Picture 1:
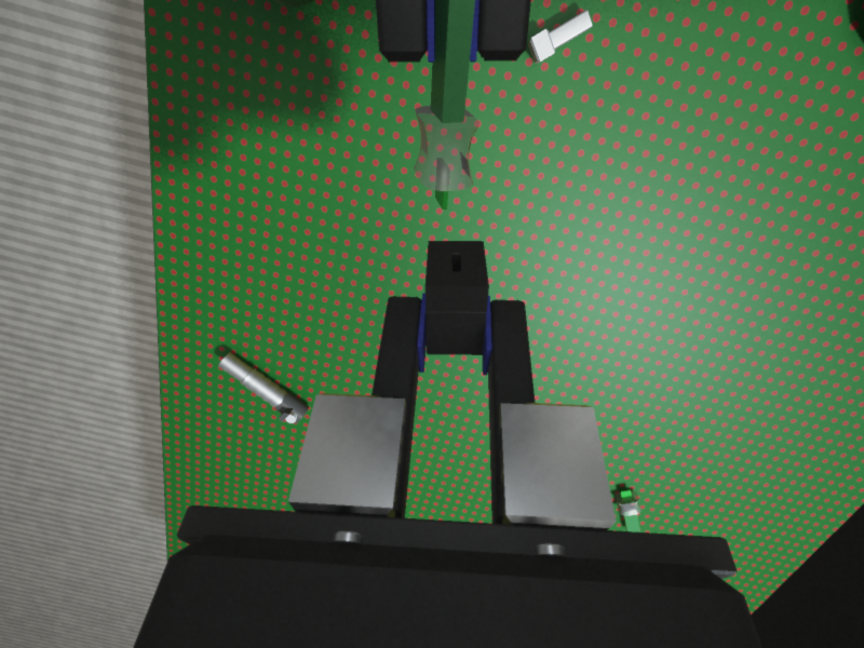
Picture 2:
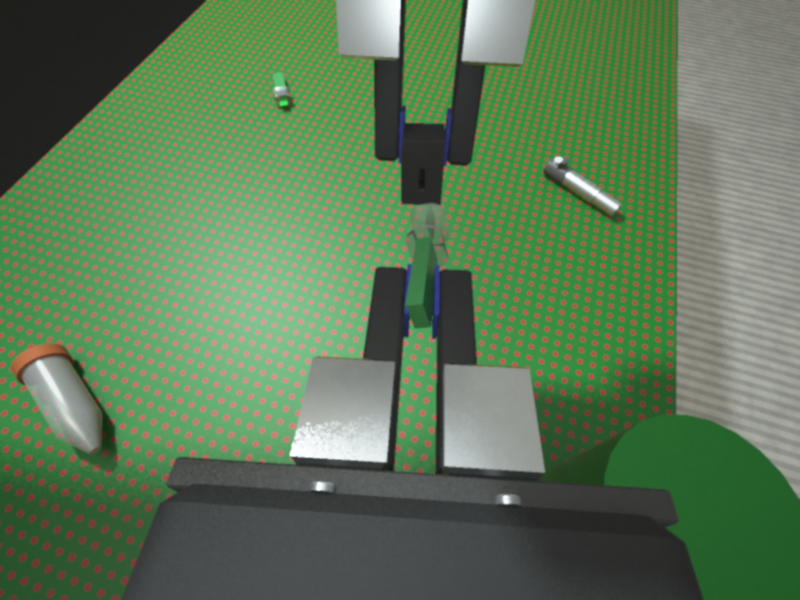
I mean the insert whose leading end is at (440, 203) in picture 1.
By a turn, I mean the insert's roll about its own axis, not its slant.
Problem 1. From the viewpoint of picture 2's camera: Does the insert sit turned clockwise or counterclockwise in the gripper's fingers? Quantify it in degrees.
16.1° counterclockwise

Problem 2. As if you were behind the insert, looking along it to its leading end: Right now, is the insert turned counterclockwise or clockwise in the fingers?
Counterclockwise
